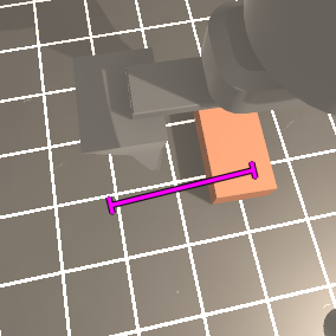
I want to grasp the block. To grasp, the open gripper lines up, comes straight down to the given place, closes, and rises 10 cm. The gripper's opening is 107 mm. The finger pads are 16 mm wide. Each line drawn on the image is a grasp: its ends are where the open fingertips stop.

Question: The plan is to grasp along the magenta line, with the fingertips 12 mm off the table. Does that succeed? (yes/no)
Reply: no
